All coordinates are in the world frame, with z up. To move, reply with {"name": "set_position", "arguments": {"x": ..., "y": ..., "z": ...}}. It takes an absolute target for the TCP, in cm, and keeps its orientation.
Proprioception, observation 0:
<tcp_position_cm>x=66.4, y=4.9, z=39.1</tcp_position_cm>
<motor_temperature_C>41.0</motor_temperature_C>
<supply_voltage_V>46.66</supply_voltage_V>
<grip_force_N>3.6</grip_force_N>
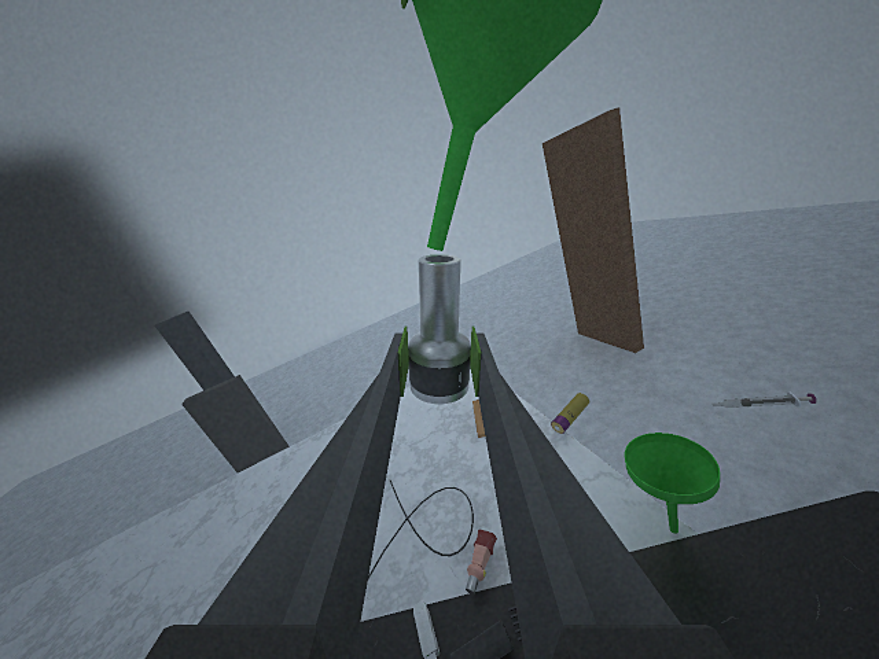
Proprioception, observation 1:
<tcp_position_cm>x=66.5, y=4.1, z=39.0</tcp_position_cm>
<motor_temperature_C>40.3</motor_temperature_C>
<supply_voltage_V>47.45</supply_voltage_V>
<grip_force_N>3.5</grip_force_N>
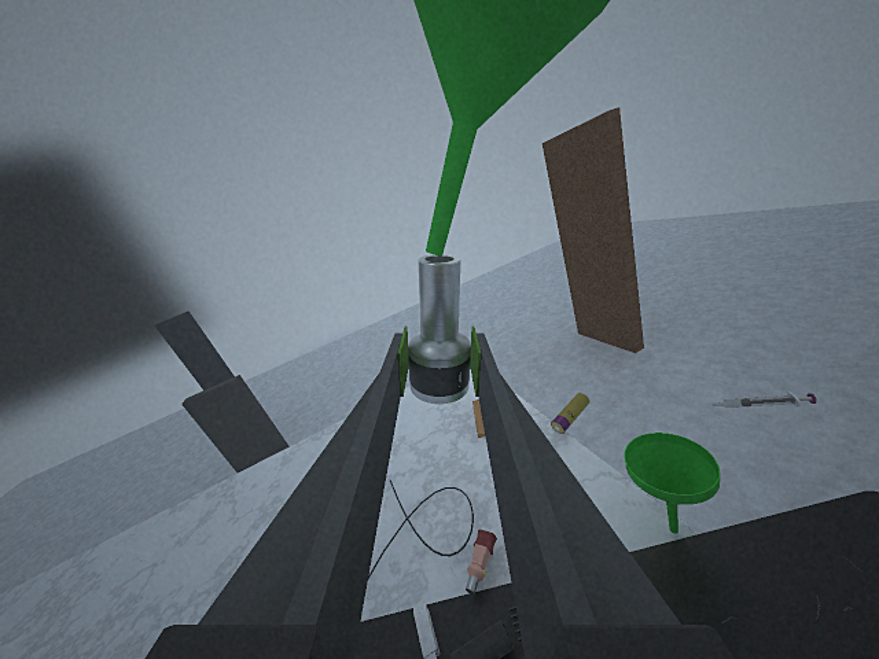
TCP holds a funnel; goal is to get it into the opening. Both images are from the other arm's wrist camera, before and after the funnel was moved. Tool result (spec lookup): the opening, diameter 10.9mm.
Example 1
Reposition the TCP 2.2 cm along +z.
{"name": "set_position", "arguments": {"x": 66.5, "y": 4.1, "z": 41.2}}
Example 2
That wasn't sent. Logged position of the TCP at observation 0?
x=66.4, y=4.9, z=39.1
